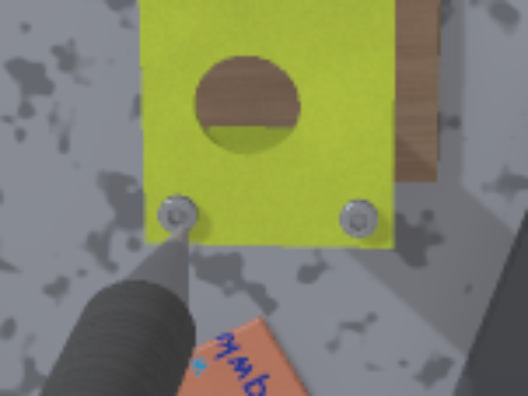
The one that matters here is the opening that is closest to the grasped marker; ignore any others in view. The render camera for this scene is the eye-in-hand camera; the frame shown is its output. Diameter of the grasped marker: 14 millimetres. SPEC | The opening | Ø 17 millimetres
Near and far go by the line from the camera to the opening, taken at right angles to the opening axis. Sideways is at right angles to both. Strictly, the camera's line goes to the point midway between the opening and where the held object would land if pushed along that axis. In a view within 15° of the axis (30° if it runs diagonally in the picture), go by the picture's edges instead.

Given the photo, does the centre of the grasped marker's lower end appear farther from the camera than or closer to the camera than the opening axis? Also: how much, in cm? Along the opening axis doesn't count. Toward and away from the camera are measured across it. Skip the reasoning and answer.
farther, 0.1 cm
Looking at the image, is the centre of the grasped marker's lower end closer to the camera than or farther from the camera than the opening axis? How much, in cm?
farther, 0.1 cm
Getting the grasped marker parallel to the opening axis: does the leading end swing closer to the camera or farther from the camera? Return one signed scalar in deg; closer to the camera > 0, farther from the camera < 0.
0
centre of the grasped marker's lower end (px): (183, 230)
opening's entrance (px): (247, 105)
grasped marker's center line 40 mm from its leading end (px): (125, 361)
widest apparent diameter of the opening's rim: 107 px
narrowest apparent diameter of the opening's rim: 98 px
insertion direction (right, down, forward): [-0.06, -0.29, 0.96]
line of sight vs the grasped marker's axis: 24°
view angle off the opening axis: 20°
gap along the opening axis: 5.3 cm
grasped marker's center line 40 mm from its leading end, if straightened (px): (124, 361)
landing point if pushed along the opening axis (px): (239, 106)
